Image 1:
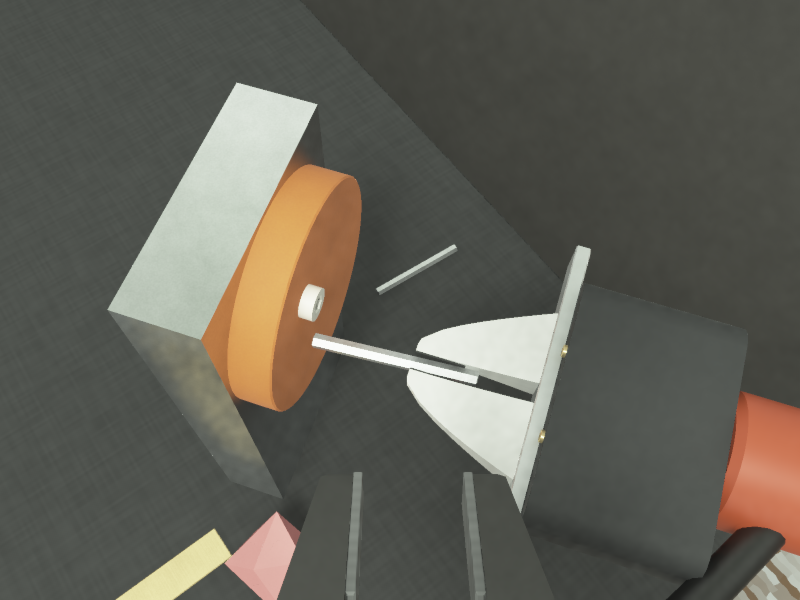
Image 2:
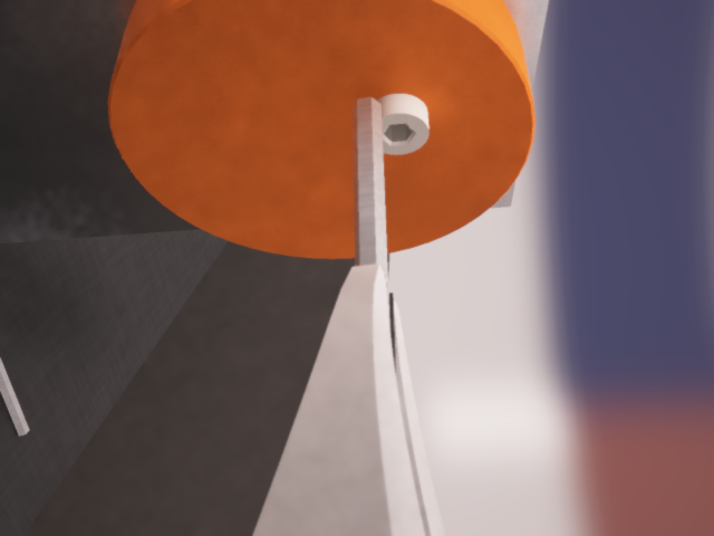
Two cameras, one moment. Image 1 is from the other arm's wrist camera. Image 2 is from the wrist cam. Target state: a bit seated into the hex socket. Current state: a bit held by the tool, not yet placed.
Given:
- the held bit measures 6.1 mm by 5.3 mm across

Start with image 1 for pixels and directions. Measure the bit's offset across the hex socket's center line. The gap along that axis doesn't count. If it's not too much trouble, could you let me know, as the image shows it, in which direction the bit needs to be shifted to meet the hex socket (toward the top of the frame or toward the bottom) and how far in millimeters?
Toward the top of the frame, 14.1 mm
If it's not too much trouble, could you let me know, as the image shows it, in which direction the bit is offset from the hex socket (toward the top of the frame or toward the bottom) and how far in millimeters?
Toward the bottom of the frame, 14.1 mm
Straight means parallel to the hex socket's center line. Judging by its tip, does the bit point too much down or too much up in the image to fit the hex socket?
down
